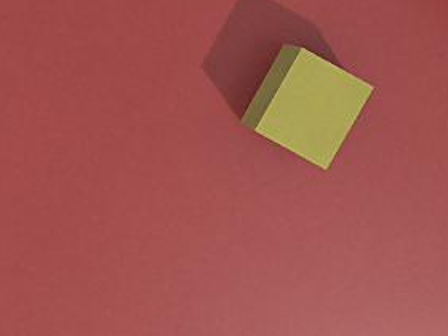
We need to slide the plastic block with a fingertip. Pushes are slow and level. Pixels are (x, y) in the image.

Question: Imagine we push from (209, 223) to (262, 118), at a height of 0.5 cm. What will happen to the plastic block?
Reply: It slides, and turns clockwise by about 20° (seen from above).
